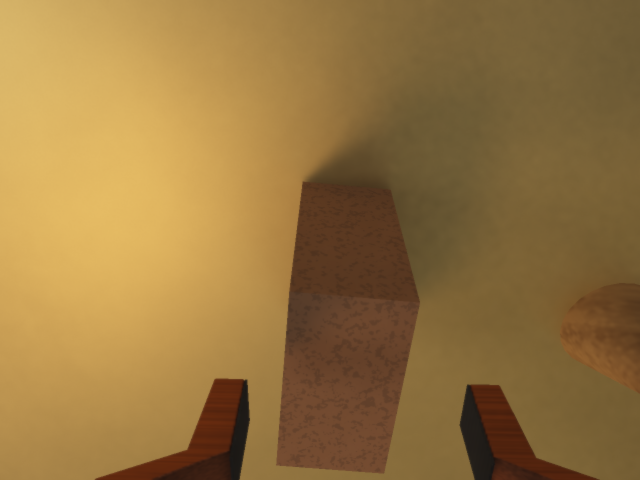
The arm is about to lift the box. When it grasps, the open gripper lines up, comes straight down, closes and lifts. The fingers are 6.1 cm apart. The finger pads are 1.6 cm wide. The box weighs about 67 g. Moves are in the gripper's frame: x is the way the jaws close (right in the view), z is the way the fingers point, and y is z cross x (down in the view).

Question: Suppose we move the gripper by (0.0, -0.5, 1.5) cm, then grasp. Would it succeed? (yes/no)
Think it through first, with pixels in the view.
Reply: Open fingertips: (253, 351) and (453, 356)
Their height above the table: 9.6 cm
Way in: clear.
Between the pads: nothing. They close 0.6 cm short of it.
Answer: no

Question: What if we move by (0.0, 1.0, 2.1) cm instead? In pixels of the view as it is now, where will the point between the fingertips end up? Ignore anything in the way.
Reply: (351, 378)

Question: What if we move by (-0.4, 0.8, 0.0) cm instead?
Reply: (339, 423)
